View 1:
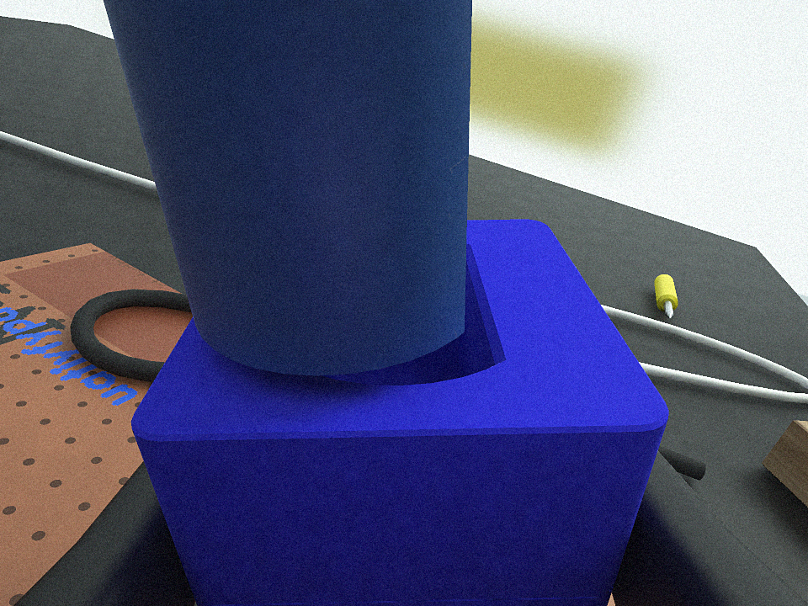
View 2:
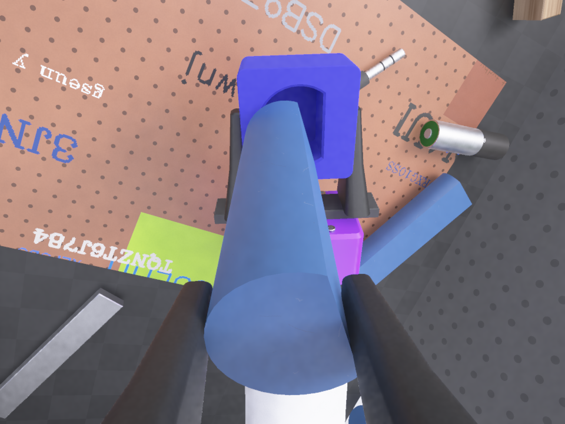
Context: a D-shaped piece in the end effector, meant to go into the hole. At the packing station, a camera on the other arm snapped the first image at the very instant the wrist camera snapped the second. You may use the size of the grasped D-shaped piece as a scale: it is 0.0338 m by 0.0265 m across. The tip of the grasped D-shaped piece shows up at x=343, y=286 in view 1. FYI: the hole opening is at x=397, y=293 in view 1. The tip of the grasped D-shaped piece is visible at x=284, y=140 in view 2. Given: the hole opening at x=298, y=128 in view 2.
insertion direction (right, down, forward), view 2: [-0.03, -0.53, 0.85]
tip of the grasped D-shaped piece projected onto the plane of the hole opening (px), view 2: x=284, y=137
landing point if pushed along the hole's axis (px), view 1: x=345, y=310
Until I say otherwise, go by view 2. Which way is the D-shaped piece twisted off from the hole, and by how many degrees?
Counterclockwise, 16°
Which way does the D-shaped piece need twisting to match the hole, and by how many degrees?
Clockwise, 16°
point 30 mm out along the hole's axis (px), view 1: x=392, y=27
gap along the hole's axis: 3.2 mm
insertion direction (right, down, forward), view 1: [0.02, 0.86, 0.51]
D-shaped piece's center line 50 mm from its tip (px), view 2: x=287, y=197
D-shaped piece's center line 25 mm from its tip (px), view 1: x=317, y=52
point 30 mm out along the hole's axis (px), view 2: x=305, y=156
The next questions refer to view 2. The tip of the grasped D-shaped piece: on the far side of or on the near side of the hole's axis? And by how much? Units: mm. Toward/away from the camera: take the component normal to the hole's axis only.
far side, 2.9 mm
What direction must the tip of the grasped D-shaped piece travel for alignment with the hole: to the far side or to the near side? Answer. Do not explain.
near side
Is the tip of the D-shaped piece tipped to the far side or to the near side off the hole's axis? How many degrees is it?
0°
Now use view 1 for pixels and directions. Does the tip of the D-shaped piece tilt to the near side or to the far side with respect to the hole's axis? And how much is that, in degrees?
0°
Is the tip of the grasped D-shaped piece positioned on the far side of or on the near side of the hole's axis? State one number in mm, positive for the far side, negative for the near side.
-3.6
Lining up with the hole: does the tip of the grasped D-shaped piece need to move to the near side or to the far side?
far side
